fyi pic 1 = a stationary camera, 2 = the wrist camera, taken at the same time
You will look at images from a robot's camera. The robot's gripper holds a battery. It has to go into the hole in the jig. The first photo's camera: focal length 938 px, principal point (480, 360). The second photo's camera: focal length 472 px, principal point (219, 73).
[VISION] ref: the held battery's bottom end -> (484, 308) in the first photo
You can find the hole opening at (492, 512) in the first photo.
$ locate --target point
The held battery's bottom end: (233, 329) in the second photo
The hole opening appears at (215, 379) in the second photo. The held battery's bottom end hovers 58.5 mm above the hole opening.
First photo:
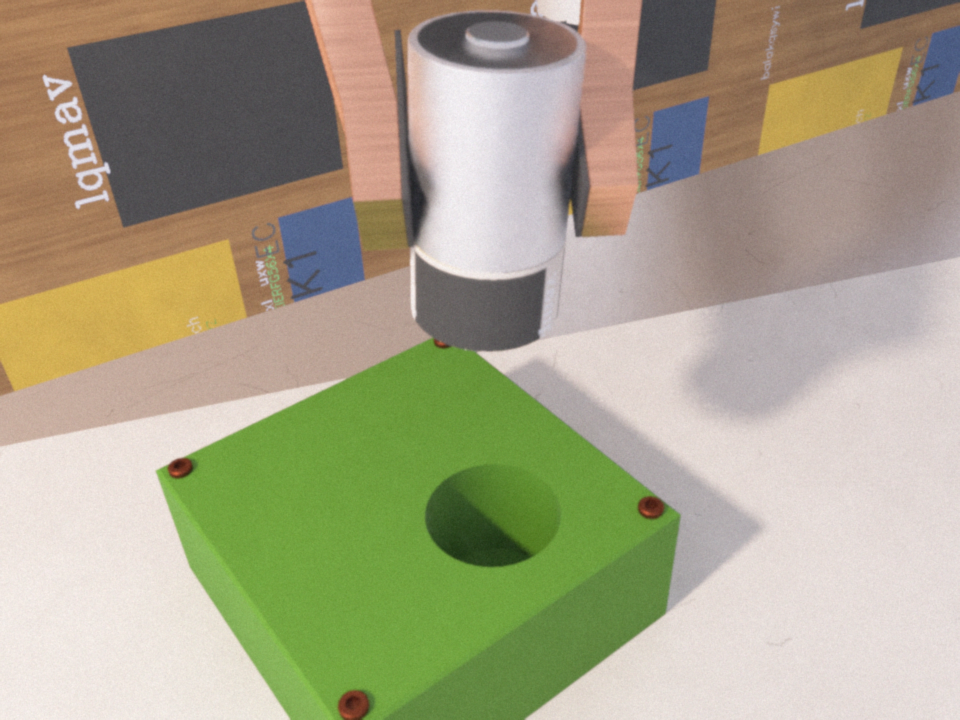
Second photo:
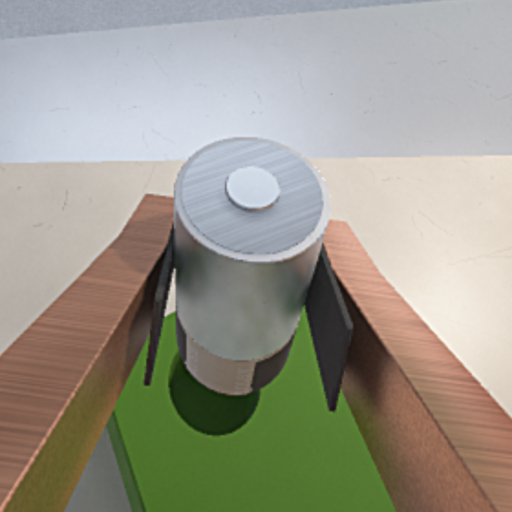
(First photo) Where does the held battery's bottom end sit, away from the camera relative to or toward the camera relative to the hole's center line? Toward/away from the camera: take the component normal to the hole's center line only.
away

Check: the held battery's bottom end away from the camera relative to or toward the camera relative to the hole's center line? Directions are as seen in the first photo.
away

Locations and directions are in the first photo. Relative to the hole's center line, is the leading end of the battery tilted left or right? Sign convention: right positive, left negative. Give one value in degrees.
-4

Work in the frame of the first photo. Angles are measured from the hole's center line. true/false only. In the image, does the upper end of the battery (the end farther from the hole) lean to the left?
false
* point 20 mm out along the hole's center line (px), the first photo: (490, 457)
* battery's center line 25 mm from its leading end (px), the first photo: (489, 210)
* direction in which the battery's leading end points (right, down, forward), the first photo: [-0.04, 0.78, 0.62]
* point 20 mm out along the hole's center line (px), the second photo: (221, 355)
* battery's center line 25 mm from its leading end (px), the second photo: (239, 282)
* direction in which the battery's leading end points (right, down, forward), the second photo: [-0.05, 0.80, 0.59]
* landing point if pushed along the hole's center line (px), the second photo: (212, 406)
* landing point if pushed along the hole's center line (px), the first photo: (491, 487)

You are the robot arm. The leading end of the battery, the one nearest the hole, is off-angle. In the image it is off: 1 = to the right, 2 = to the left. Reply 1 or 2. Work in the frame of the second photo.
1
